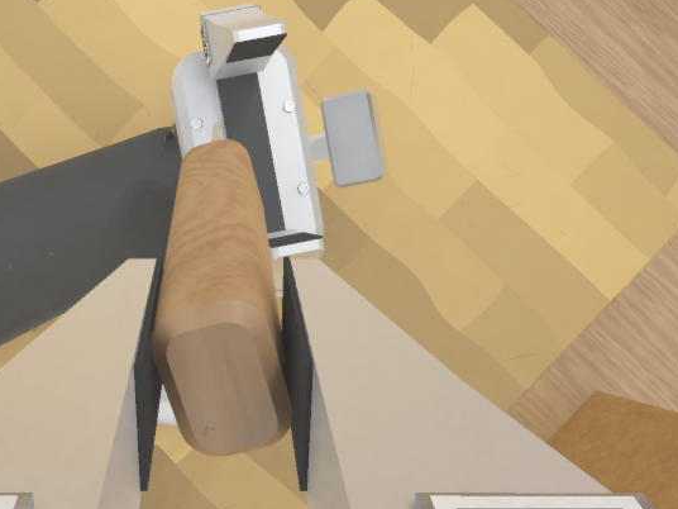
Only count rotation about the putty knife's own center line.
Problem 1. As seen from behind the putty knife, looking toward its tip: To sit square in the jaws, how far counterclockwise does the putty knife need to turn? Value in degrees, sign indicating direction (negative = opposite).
-15
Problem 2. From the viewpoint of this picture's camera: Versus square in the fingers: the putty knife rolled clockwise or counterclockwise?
Counterclockwise
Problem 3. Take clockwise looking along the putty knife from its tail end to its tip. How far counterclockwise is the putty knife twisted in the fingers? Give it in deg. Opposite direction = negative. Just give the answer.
15
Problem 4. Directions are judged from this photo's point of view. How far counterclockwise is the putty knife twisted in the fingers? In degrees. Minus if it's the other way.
15
